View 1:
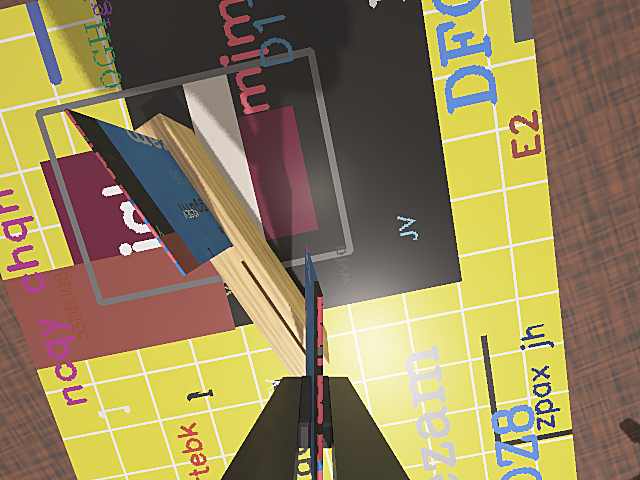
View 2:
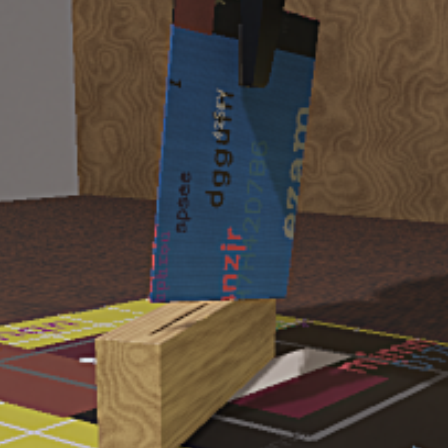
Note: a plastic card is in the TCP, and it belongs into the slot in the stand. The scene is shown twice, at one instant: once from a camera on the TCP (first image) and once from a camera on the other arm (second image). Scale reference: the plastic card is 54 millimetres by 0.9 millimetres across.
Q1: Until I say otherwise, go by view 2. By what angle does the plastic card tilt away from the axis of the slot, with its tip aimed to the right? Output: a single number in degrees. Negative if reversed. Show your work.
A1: Tip at (222, 300)
50 mm back along its center line: (239, 132)
If it were straight, that would be at (223, 131)
The difference has a component of 15.7 px to the right
At about 3.46 px/mm, that's 15.7 / 3.46 = 4.5 mm
Its tail end leans asin(4.5 / 50) = 5° that way, so its tip points to the left
Final answer: -5

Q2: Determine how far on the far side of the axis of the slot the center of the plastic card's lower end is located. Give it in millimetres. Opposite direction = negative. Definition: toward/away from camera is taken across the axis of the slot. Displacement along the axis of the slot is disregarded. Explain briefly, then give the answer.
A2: View 2: tip at (222, 300), slot at (181, 316)
View 1: tip at (306, 306), slot at (275, 309)
Let g be the gap along the axis, d the offset away from view 2's camera, and s the offset to the right in view 2
s ≈ 12.4 mm
In view 2 it looks 5.3 mm out along the axis: 0.98 g + 0.2 d = 5.3
In view 1 it looks 12.4 mm across the axis (right is positive): -0.94 d + 0.34 s = 12.4
Solving: g = 7.2 mm, d = -8.7 mm
Final answer: -8.7

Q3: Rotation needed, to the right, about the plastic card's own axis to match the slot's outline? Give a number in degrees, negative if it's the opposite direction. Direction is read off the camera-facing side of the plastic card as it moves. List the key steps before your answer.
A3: Across its tip, its midline runs from (153, 302) to (281, 298)
Matched to the slot, that would run from (195, 312) to (244, 289)
So it's rolled about 33° to the left
Final answer: 33
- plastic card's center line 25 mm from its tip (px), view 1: (308, 326)
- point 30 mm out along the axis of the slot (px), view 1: (265, 339)
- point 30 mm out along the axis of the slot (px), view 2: (181, 221)
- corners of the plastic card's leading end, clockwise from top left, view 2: (152, 302), (280, 297), (282, 298), (154, 303)
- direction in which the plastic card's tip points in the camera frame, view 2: [-0.14, 0.95, 0.27]
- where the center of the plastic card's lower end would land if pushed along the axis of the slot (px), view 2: (222, 323)
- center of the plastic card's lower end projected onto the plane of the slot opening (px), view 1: (306, 301)

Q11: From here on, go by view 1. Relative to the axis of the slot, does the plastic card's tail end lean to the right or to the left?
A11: right

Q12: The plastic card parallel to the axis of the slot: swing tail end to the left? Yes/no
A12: yes
